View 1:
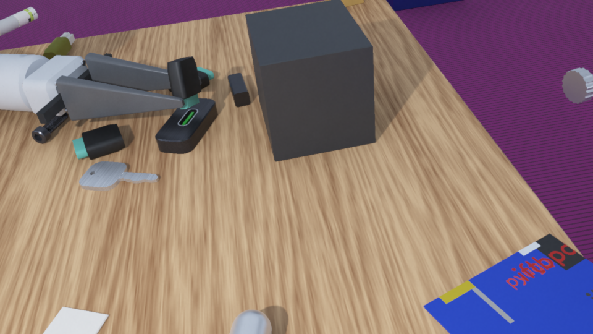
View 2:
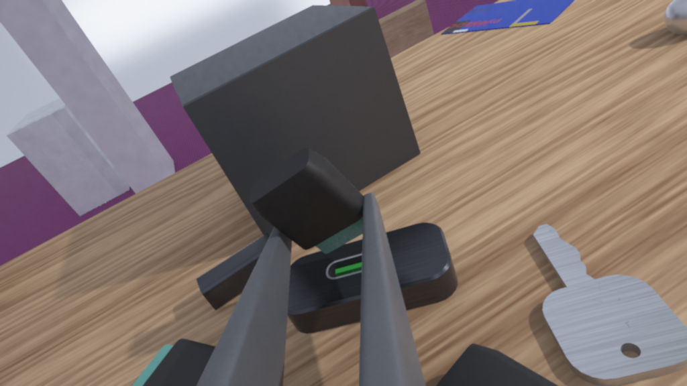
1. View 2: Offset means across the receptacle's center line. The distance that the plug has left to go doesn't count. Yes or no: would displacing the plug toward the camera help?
Yes
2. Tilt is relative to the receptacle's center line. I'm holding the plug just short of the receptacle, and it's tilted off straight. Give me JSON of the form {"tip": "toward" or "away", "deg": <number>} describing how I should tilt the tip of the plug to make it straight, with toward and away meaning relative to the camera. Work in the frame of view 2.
{"tip": "toward", "deg": 2}
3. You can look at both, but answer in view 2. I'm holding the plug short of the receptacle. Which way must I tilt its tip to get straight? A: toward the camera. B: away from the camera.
A
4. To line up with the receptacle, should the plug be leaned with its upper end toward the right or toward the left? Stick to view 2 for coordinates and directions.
Its upper end should be leaned toward the right.
